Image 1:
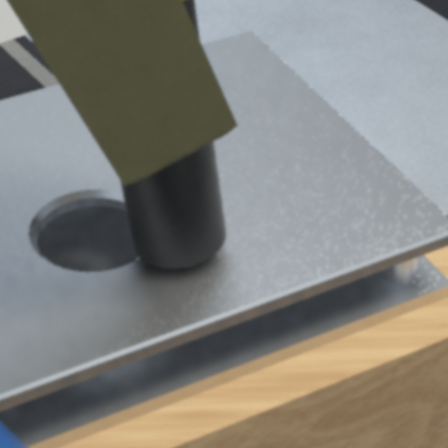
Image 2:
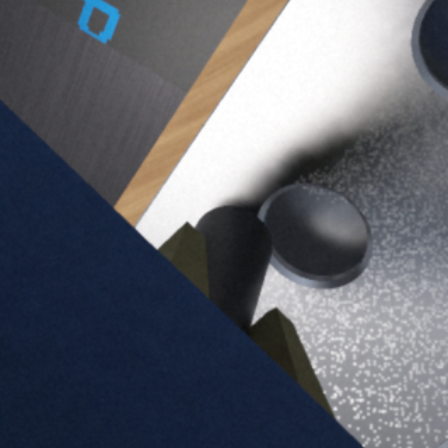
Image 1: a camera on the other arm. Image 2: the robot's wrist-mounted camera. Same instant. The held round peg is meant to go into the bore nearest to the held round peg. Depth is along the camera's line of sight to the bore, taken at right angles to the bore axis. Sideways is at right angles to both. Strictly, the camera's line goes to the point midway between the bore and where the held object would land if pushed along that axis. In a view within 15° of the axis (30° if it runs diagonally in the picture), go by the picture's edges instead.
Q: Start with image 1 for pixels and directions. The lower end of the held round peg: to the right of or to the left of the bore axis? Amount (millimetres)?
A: 11 mm right
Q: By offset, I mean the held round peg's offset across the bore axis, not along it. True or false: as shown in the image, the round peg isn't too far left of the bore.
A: True
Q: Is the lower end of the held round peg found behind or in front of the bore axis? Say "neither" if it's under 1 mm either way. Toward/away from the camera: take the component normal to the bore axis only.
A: in front
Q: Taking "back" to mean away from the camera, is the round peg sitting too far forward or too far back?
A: too far forward
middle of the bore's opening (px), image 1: (93, 229)
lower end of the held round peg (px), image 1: (180, 242)
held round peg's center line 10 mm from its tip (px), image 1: (170, 181)
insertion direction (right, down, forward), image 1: [0.00, 0.74, 0.67]
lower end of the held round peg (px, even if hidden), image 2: (233, 240)
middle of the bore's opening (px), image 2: (312, 237)
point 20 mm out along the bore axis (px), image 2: (277, 315)
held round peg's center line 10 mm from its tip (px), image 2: (219, 274)
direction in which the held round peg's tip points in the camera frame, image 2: [0.25, -0.30, 0.92]
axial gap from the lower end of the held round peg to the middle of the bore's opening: 1 mm
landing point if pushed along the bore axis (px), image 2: (235, 237)
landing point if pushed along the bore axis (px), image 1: (180, 247)
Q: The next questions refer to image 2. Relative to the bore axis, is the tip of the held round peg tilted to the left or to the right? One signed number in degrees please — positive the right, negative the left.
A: -6
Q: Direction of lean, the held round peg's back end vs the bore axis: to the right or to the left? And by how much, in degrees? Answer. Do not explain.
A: 6 deg right
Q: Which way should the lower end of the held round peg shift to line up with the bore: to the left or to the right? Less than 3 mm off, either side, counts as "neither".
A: right
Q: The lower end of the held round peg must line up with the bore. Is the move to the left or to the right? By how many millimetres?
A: 10 mm right
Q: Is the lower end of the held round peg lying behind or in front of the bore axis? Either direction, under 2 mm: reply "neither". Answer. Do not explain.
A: behind
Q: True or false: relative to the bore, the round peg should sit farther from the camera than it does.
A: False
